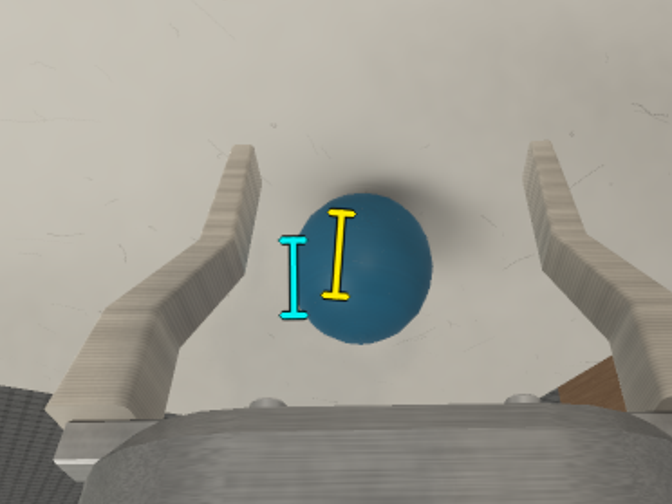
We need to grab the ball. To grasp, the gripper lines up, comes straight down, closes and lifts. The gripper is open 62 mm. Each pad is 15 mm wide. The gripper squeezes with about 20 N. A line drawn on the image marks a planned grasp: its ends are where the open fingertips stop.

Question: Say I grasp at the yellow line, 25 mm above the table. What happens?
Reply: It's held firmly, and lifts cleanly.
